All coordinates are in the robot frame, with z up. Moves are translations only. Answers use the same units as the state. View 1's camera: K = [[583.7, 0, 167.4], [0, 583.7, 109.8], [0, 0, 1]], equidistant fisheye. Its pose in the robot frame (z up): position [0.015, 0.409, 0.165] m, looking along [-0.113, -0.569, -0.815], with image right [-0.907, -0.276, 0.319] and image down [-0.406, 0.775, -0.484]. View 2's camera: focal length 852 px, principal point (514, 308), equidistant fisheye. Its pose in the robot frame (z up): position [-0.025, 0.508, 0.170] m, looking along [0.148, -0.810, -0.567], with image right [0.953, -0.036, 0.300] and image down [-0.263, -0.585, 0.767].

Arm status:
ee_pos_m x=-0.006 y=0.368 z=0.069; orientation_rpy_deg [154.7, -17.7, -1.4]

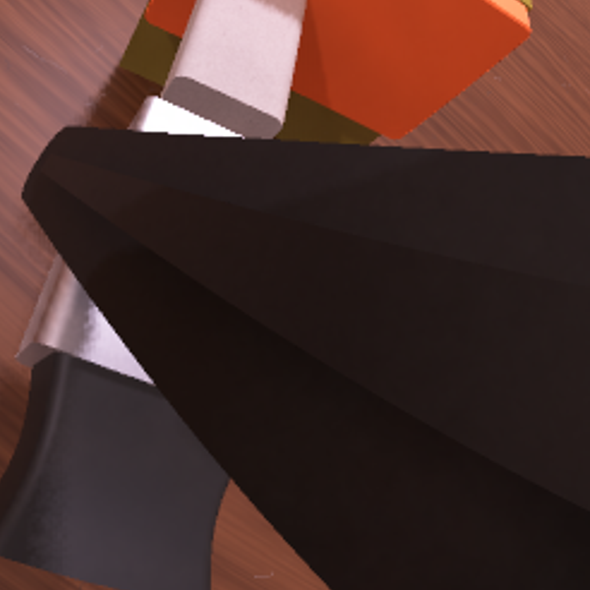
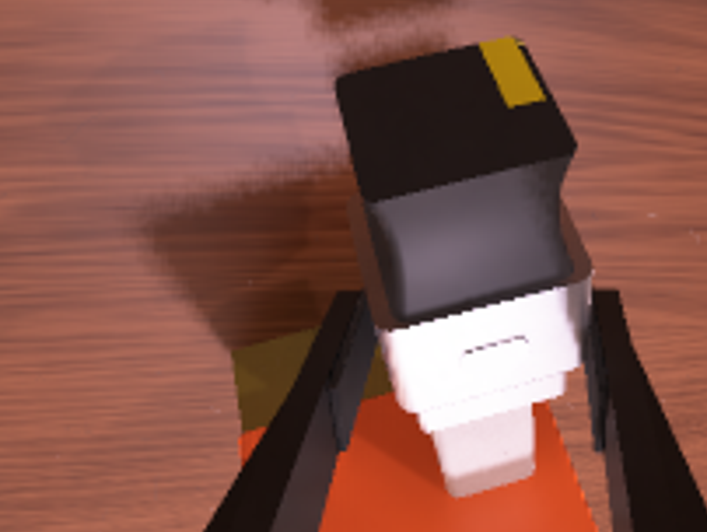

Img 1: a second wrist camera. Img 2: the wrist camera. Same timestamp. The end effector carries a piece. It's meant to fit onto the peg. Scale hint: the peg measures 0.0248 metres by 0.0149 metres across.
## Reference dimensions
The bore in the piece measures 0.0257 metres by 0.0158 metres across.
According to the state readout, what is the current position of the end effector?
x=-0.006 y=0.368 z=0.069
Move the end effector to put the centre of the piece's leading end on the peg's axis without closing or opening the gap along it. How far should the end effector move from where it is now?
x=-0.001 y=0.000 z=-0.005
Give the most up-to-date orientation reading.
[154.7, -17.7, -1.4]
